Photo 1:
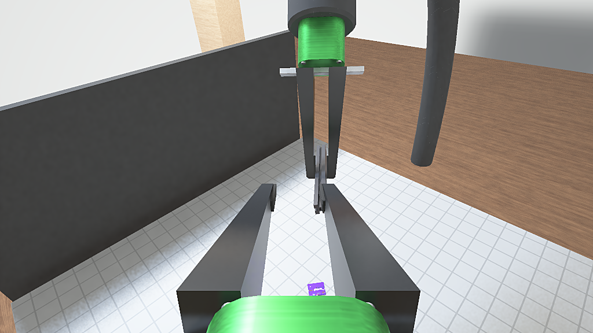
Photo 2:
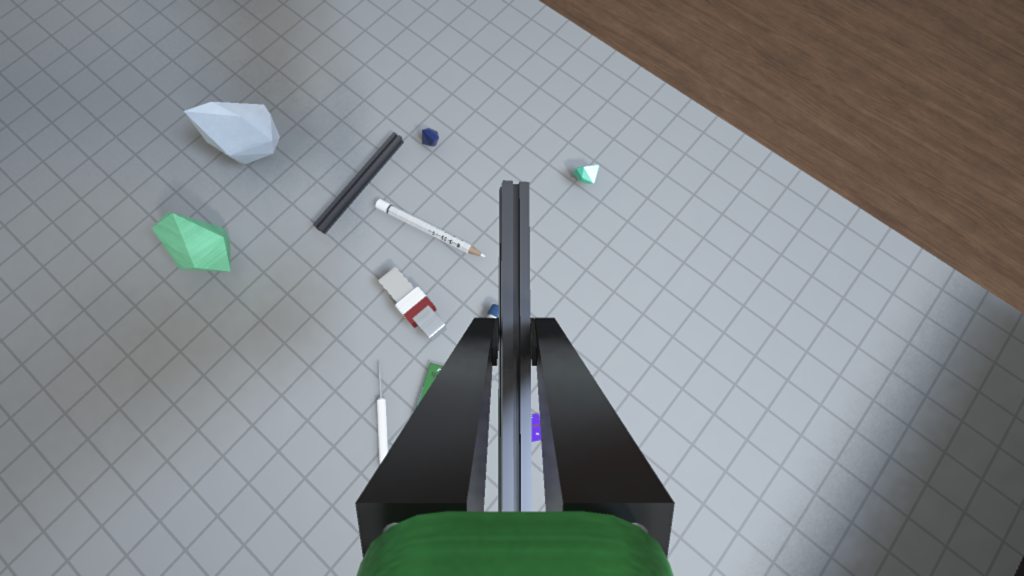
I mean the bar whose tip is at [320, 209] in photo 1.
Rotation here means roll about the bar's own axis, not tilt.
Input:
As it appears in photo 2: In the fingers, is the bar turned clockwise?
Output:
Yes
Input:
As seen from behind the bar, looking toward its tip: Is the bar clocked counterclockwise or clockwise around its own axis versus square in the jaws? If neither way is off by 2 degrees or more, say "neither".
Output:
Clockwise
